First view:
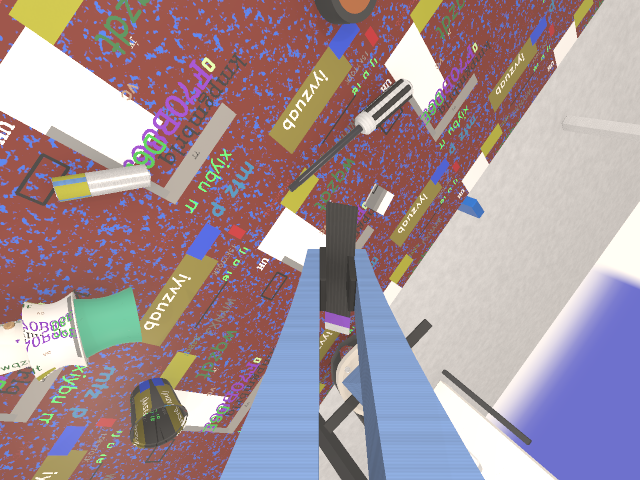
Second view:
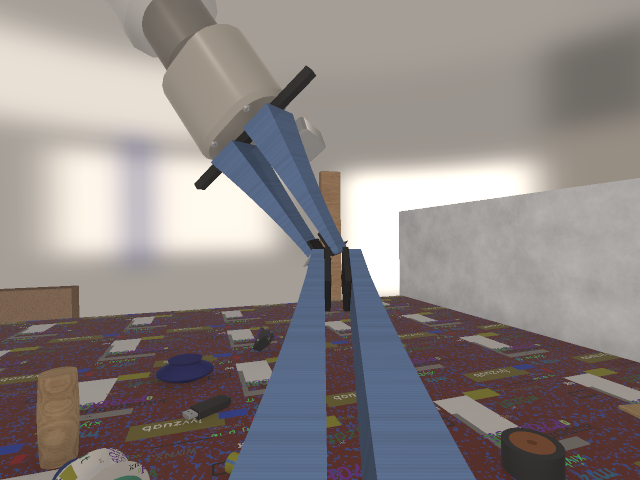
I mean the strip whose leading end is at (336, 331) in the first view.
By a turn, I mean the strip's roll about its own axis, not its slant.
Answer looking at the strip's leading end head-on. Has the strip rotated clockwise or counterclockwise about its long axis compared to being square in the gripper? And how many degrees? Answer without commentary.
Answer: Counterclockwise, 19.5°

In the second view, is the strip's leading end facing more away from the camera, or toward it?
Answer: Toward
